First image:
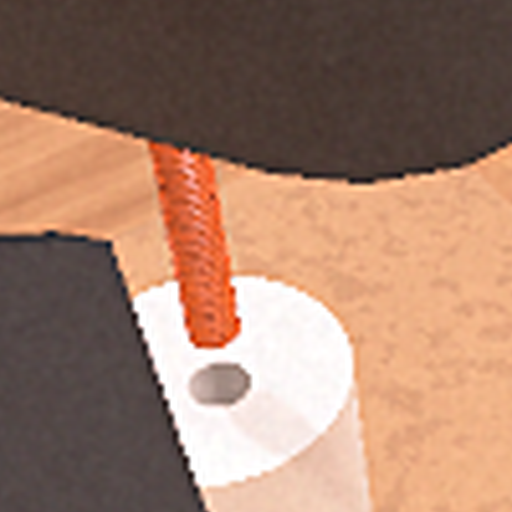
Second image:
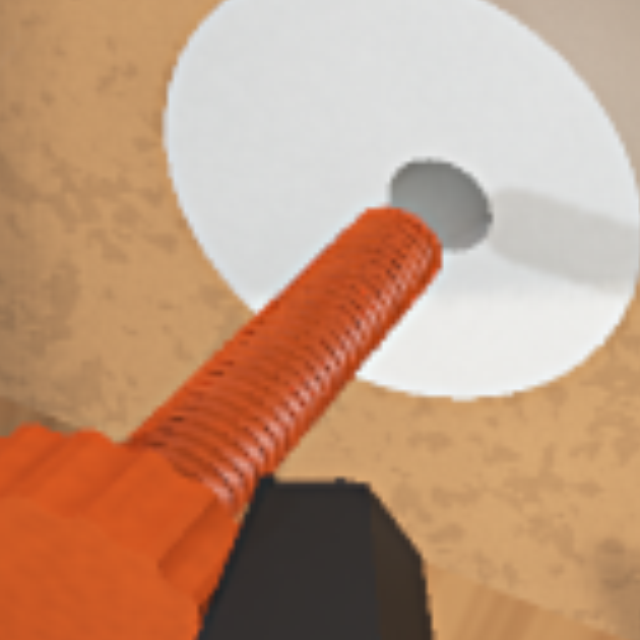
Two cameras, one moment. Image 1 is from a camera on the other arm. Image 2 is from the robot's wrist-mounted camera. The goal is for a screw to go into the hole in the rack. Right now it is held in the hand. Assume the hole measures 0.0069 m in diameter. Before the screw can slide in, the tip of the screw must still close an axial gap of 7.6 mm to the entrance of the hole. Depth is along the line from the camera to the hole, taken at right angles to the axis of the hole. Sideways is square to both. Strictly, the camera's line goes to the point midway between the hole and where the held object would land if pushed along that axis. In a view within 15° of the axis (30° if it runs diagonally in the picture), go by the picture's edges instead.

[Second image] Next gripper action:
It's lined up and straight, so slide it straight in.
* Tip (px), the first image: (213, 332)
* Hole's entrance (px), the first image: (219, 384)
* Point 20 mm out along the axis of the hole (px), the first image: (194, 247)
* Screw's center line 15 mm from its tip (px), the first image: (194, 226)
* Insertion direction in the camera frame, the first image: [0.06, 0.75, 0.66]
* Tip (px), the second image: (397, 247)
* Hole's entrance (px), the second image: (440, 206)
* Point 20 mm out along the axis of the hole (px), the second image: (310, 346)
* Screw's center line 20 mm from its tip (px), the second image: (246, 410)
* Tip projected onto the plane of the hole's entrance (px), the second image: (441, 200)
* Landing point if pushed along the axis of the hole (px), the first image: (223, 382)
